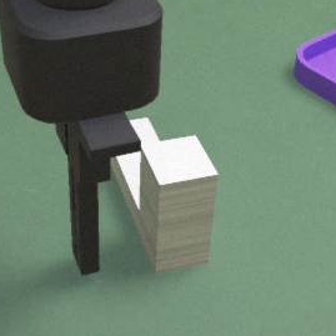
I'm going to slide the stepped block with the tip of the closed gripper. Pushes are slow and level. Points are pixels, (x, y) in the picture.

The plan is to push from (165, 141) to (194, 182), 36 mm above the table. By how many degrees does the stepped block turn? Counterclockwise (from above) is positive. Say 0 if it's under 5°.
-8
